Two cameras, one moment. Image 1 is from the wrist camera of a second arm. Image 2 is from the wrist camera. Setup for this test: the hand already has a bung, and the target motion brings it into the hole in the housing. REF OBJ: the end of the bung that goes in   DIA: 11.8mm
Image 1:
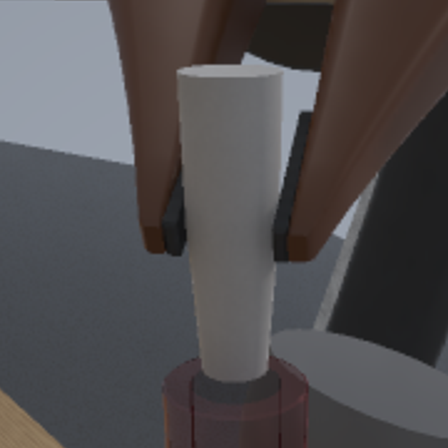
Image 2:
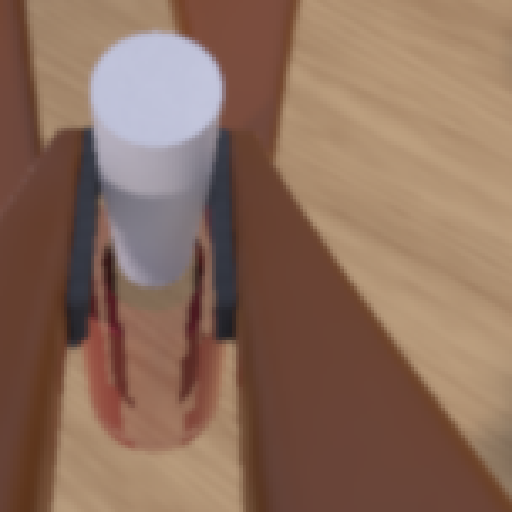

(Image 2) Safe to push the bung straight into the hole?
Yes. It's lined up and straight, so push it straight in.
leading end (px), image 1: [234, 368]
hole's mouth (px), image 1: [236, 382]
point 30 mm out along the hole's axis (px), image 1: [234, 164]
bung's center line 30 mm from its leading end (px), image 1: [231, 145]
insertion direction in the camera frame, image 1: [0.00, 0.89, 0.45]
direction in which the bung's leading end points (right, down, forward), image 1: [0.00, 0.90, 0.43]
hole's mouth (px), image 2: [153, 261]
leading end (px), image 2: [154, 252]
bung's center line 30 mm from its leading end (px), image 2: [155, 132]
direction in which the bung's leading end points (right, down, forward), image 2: [-0.04, 0.58, 0.82]
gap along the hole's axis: 2.3 mm
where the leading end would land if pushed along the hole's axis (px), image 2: [154, 259]
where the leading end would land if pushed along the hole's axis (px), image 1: [235, 382]
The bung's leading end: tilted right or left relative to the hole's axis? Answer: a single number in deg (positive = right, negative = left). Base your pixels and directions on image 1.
0.3
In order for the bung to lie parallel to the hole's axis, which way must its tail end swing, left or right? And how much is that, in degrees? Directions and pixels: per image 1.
right, 0.3 deg
